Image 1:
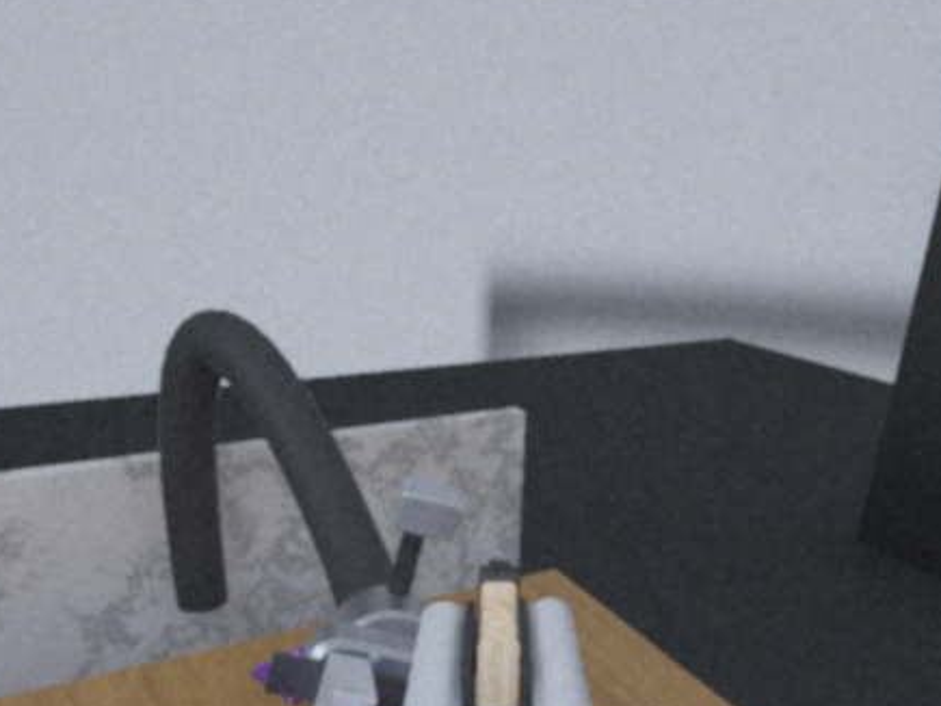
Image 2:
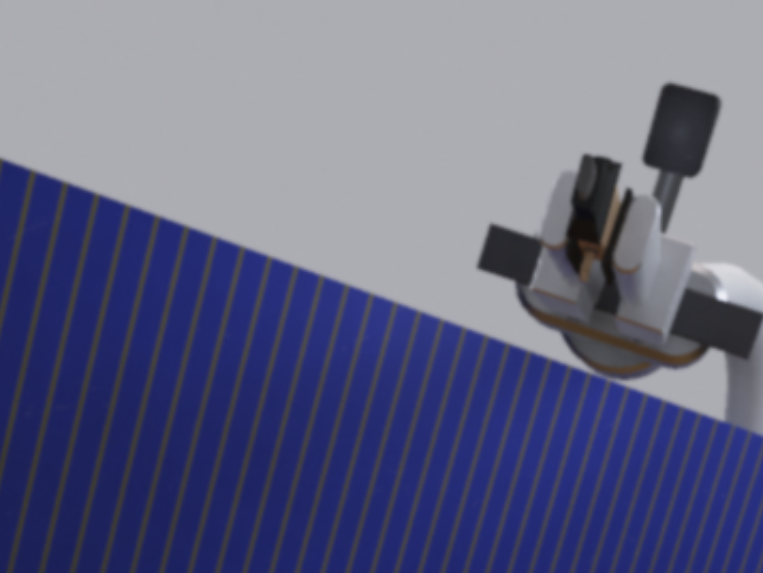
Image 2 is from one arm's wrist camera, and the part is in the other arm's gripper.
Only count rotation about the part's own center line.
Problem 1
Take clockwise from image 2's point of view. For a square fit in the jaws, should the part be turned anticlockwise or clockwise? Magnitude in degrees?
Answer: Clockwise, 4°
